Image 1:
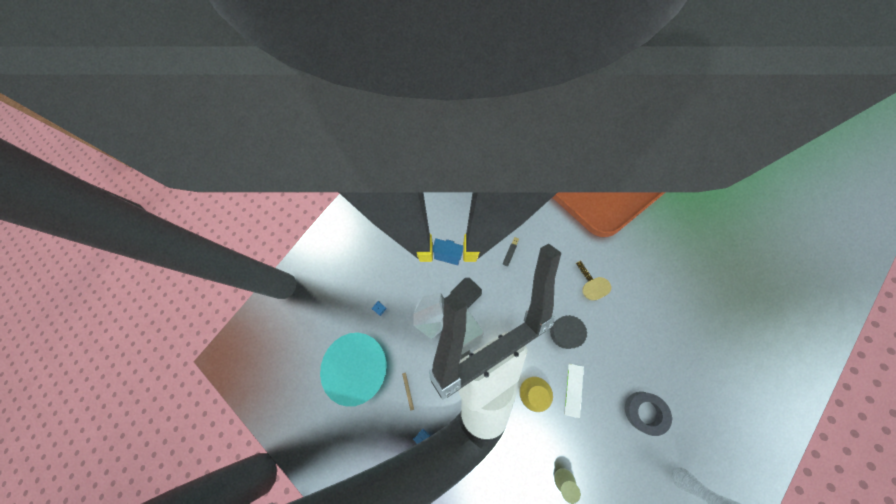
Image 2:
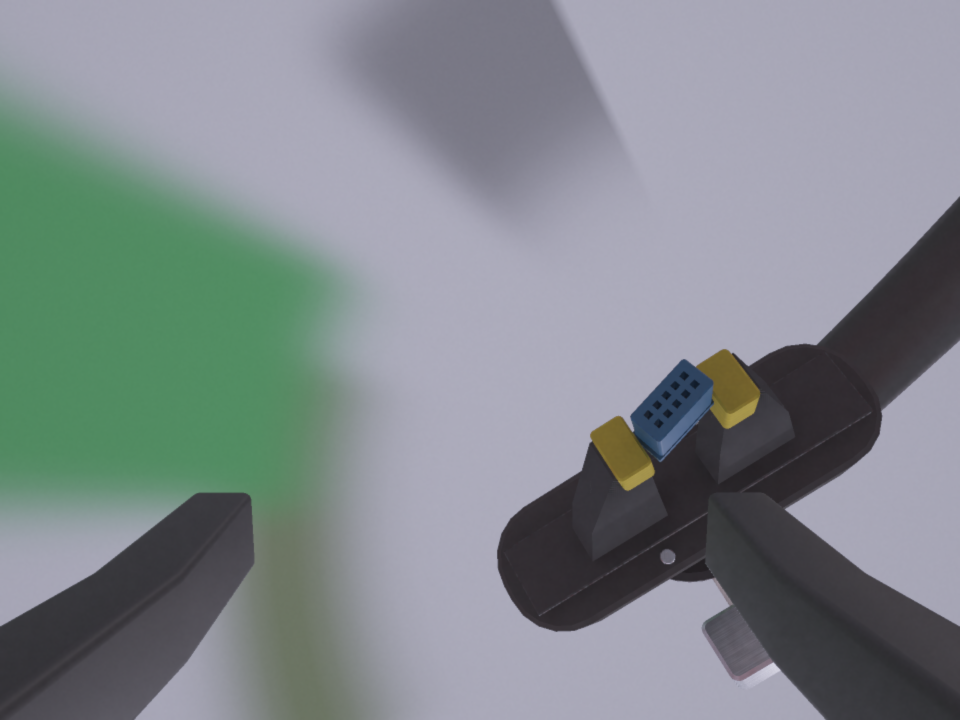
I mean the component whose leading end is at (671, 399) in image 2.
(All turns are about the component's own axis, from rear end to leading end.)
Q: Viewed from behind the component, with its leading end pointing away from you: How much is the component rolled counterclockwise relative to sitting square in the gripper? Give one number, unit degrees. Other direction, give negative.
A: -15

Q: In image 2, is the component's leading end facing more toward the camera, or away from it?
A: Toward
